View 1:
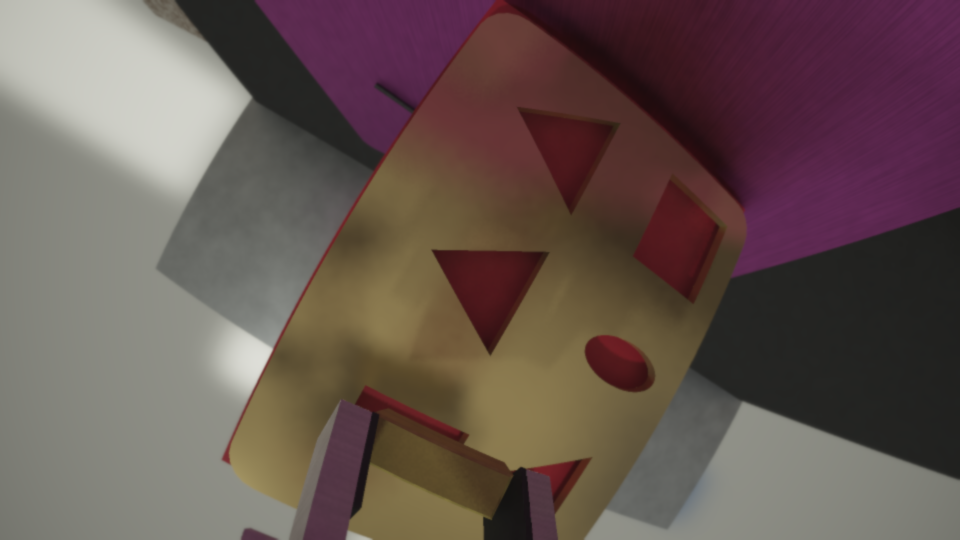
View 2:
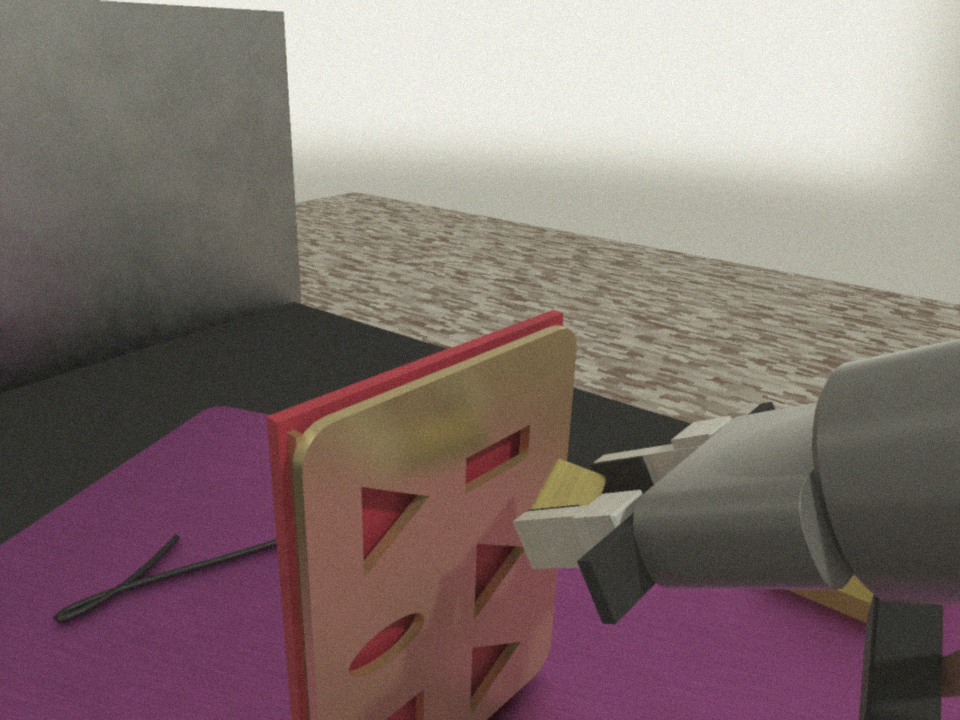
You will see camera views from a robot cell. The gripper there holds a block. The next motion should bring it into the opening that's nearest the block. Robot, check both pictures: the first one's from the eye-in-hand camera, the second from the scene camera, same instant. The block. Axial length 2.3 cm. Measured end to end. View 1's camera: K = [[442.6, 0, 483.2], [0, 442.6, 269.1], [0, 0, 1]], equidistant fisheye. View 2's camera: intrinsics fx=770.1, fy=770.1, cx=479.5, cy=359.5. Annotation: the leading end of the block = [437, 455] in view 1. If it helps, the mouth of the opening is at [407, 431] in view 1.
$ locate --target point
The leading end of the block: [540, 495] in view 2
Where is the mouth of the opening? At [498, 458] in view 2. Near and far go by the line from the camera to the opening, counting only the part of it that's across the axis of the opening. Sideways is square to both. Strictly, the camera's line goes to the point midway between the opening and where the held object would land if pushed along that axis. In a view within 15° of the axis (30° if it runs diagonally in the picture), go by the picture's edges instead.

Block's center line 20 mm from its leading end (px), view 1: [433, 466]
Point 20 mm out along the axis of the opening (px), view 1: [415, 457]
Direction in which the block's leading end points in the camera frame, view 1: [-0.06, 0.27, 0.96]
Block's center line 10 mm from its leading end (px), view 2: [563, 504]
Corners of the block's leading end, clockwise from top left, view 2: [556, 460], [550, 481], [523, 533], [529, 511]
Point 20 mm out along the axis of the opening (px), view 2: [535, 475]
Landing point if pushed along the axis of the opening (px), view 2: [493, 472]
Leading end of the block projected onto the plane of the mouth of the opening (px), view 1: [423, 422]

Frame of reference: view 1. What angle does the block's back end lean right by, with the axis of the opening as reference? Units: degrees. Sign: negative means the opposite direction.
-7

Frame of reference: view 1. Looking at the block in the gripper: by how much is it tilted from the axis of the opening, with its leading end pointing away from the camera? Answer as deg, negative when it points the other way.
+22

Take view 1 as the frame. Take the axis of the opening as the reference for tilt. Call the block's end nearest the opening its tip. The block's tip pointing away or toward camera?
away

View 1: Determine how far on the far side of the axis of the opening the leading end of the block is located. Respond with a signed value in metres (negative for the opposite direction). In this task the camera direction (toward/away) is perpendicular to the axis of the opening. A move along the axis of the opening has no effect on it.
-0.0015

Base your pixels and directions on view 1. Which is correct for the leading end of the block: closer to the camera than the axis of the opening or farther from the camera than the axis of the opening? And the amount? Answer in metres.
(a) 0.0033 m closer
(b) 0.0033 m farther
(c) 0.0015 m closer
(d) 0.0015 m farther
c

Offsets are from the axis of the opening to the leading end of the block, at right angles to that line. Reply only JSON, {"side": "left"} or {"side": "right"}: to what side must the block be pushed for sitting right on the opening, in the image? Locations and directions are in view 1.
{"side": "left"}

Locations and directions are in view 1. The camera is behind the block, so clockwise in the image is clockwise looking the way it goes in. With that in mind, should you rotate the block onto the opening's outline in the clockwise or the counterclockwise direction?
Rotate it in the clockwise direction.

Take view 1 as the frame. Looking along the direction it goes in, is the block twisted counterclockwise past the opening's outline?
Yes.
